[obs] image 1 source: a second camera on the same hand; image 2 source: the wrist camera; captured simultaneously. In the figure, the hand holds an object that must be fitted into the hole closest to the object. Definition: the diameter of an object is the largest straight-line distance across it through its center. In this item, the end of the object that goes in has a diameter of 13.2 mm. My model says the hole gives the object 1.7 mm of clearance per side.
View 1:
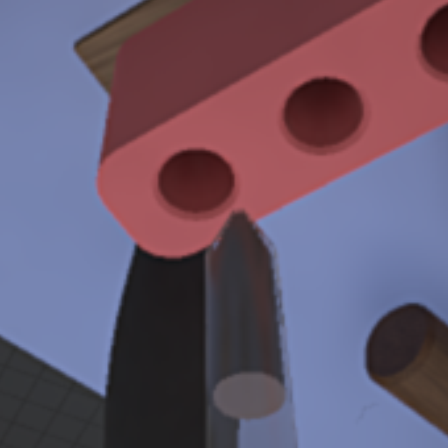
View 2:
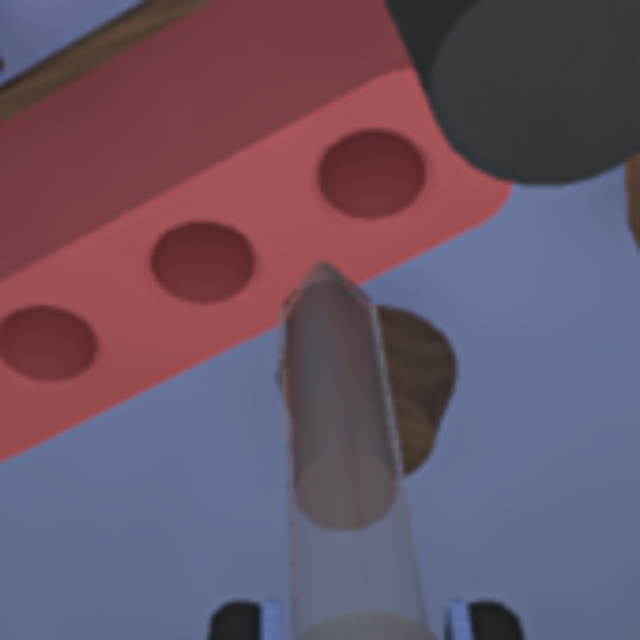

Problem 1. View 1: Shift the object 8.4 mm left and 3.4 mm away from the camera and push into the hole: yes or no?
No. Tilt the object's back end 4.9° towards the camera, pivoting on its tip. Then make that move, and guide it straight in.
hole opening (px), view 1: (196,184)
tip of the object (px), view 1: (239,214)
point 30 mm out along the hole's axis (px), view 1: (198,277)
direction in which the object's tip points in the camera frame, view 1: [0.02, -0.53, 0.85]
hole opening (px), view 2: (372,180)
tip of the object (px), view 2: (322,270)
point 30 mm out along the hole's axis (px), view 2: (390,315)
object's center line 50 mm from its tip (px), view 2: (351,549)
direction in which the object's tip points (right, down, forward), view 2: [-0.02, -0.38, 0.93]
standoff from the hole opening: 16.2 mm
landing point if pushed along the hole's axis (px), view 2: (317,201)
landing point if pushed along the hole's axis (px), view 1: (235,169)
